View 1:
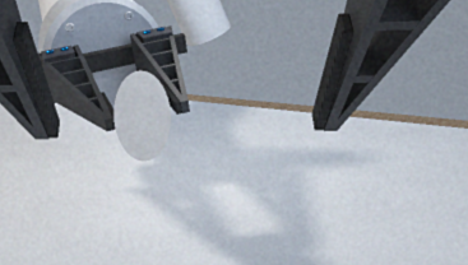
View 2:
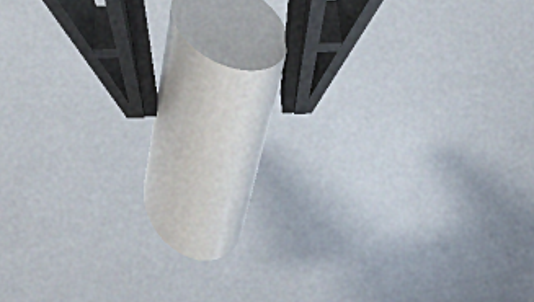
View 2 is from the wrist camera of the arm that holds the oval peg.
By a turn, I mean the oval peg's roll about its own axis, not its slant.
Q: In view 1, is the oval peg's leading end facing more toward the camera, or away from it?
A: Toward
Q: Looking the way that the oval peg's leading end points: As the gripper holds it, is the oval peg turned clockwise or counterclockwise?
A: Counterclockwise
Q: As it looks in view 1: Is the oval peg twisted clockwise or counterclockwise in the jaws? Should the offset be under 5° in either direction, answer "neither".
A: Clockwise
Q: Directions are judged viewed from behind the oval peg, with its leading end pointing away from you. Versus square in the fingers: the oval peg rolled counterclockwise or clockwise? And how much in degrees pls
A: Counterclockwise, 10°
